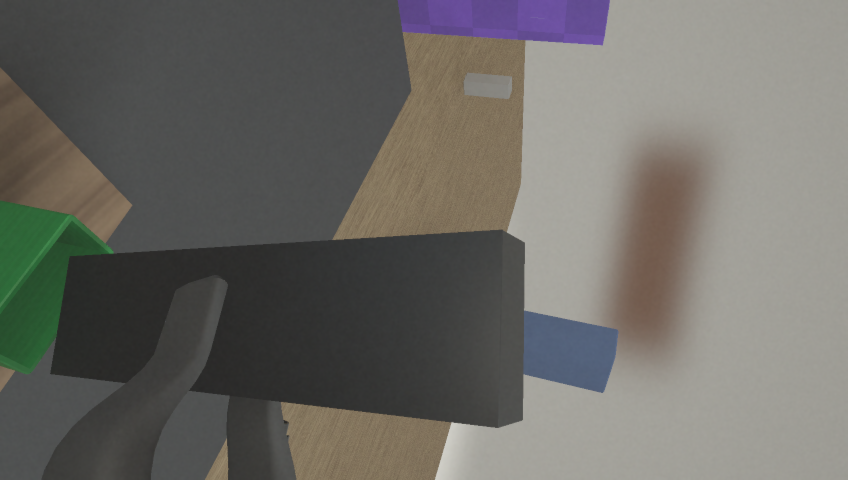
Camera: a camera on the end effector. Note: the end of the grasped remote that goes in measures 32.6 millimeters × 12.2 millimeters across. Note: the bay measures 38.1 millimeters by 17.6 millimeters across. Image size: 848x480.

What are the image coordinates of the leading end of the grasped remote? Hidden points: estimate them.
(81, 315)
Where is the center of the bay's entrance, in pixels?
(51, 293)
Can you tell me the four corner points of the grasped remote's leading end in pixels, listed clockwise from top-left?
(69, 256), (110, 262), (93, 372), (49, 374)
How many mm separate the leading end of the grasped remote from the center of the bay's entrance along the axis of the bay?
4.4 mm
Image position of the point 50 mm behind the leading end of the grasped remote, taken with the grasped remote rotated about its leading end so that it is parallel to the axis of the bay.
(228, 354)
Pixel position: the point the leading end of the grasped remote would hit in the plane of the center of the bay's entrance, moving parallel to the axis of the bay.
(70, 312)
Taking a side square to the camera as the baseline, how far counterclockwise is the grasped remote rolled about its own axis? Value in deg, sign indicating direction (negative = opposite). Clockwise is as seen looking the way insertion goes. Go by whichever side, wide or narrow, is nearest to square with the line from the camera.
-2
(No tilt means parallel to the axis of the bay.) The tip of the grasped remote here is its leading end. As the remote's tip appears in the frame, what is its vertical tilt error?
Tip tilted down
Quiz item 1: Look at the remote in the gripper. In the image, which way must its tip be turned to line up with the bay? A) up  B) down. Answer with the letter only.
A
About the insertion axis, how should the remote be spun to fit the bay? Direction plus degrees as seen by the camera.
CW 24°
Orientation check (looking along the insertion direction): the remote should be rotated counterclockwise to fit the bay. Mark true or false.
False
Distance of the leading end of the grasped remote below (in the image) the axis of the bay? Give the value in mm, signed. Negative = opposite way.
+3.7
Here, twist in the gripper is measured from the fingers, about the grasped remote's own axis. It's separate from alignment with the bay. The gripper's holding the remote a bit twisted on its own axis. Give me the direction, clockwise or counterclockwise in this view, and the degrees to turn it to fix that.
Clockwise, 24°
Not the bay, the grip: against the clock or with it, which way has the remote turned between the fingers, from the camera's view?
against
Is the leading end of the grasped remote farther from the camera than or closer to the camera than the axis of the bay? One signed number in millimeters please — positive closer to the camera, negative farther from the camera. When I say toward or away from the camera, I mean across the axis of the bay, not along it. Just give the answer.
-8.4
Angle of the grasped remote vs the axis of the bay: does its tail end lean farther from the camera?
no
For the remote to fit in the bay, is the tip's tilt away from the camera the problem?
Yes
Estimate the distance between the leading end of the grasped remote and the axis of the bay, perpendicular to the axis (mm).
9.1 mm
